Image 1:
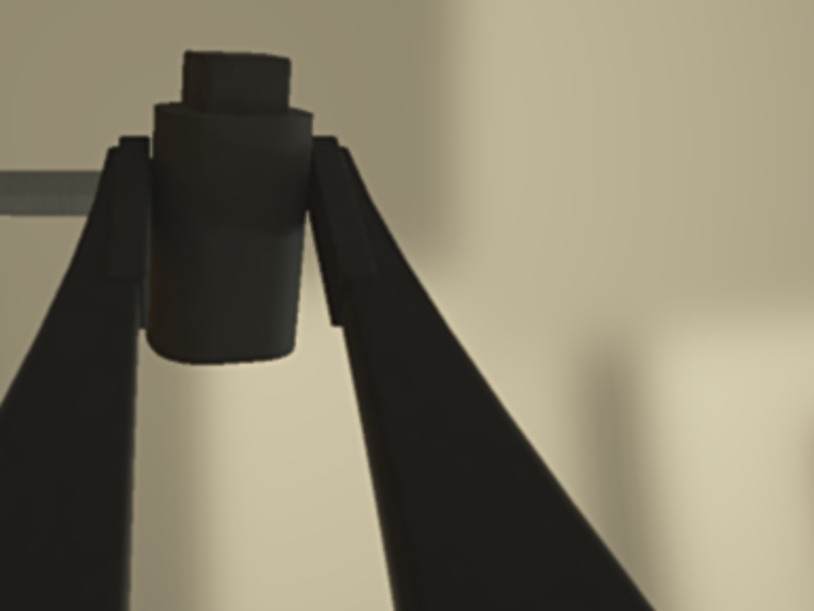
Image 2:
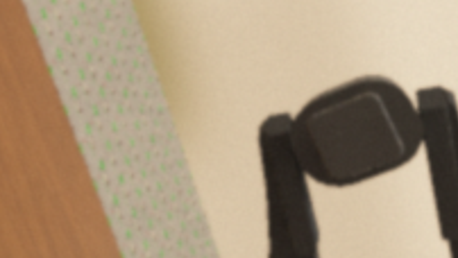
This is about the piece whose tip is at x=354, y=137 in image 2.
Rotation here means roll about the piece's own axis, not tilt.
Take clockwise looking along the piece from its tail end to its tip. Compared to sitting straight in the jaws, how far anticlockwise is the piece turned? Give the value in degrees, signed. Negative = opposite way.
-14
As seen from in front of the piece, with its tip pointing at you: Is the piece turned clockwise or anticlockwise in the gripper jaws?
anticlockwise
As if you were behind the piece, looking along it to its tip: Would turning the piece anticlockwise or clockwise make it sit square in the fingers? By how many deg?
14° anticlockwise
